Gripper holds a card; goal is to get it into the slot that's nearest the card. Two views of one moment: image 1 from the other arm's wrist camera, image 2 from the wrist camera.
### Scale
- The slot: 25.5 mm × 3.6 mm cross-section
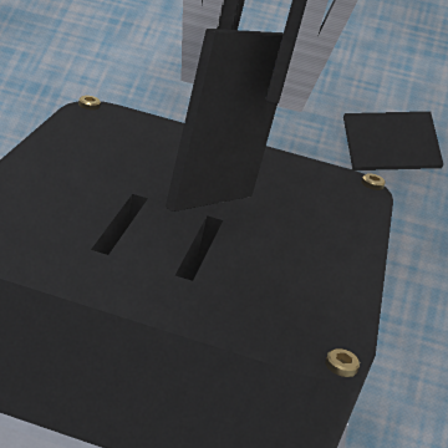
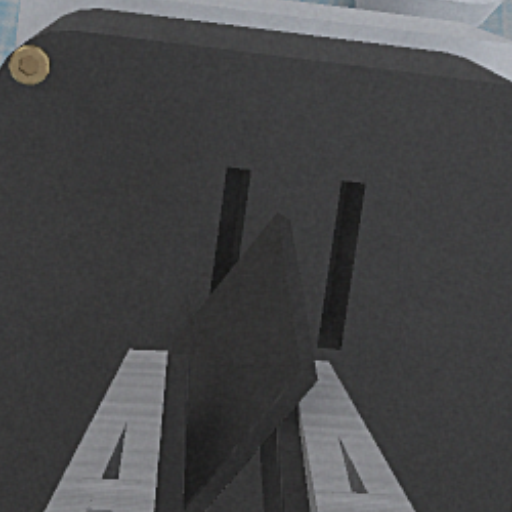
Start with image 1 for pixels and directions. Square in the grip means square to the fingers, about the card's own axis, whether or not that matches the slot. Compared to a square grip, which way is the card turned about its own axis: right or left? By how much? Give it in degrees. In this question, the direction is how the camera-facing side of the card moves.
left, 31 degrees

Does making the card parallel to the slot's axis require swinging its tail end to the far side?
no

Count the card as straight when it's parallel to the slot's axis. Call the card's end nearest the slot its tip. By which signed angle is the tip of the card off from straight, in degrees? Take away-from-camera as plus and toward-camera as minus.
-9°

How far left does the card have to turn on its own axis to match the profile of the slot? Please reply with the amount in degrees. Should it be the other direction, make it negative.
-28

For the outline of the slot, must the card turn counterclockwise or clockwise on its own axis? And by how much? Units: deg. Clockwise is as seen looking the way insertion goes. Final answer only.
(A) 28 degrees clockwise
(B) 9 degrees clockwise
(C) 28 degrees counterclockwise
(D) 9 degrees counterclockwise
C

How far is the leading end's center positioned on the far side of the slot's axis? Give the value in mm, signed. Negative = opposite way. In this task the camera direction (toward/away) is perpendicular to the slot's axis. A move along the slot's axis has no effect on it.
-0.1

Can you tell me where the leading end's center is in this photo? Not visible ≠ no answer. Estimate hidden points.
(210, 202)

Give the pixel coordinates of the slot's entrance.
(200, 246)

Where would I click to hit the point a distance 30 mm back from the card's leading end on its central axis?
(251, 43)

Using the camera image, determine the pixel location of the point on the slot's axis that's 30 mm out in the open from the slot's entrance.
(232, 104)

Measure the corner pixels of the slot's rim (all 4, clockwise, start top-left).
(206, 215), (223, 220), (193, 281), (174, 275)

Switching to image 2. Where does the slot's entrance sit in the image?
(227, 253)

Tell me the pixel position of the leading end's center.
(230, 281)

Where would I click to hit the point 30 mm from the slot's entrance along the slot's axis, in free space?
(237, 355)

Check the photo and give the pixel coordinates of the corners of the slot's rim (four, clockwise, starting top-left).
(226, 166), (251, 169), (228, 337), (204, 335)

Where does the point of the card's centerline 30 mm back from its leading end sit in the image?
(235, 447)

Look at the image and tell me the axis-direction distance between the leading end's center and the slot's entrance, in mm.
10.1 mm

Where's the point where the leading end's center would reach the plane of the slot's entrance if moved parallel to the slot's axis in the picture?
(227, 252)

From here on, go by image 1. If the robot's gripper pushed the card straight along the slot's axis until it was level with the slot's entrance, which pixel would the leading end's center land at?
(200, 246)

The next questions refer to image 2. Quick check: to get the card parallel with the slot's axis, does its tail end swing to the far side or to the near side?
near side

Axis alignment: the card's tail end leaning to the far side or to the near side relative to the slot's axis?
far side

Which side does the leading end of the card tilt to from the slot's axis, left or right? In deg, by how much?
right, 2 degrees
